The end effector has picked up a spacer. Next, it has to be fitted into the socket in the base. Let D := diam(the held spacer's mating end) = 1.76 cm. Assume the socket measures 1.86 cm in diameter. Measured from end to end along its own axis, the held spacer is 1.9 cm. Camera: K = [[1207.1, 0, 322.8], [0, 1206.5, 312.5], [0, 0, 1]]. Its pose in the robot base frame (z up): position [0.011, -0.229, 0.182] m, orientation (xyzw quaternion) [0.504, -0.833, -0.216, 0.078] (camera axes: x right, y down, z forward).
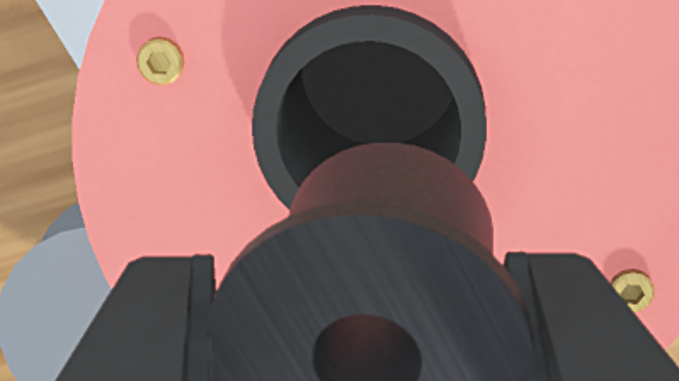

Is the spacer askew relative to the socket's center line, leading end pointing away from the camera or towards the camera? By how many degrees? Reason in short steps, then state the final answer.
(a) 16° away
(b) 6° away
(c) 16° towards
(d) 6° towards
If it were straight, the spacer would be seen about 23° from end-on
It's seen about 29° from end-on
Its rear end leans 29 - 23 = 6° away from the camera, so its leading end points towards the camera
Final answer: d
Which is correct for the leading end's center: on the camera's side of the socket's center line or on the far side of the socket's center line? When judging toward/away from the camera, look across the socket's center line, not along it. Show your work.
Leading end at [389, 237], socket at [368, 133]
Gap along the axis ≈ 21.4 mm
Pushed straight in, it lands at [398, 156]
Its miss has a component of 19.2 px away from the camera
Scale that way ≈ 9.51 px/mm
Offset = 19.2 / 9.51 = 2.0 mm
Final answer: far side
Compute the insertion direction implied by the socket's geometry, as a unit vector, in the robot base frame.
[0.00, 0.00, -1.00]
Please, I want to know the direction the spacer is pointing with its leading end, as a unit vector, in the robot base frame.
[0.07, -0.09, -0.99]
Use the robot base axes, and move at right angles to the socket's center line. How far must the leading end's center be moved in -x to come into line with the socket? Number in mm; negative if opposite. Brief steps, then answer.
Move right ≈ -3.3 mm, along [-0.58, -0.82, 0.00]
Move away from the camera ≈ -2.0 mm, along [-0.82, 0.58, 0.00]
x: -3.3 × -0.58 + -2.0 × -0.82 = 3.6 mm
Final answer: -3.6
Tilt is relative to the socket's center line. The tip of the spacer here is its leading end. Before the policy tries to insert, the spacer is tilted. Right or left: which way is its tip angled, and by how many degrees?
Right, 2 degrees
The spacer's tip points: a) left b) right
b
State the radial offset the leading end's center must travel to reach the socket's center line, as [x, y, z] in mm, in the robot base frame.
[3.6, 1.5, 0.0]
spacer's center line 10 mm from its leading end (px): [378, 298]
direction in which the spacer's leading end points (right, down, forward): [0.14, -0.53, 0.84]
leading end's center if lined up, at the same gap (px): [354, 210]
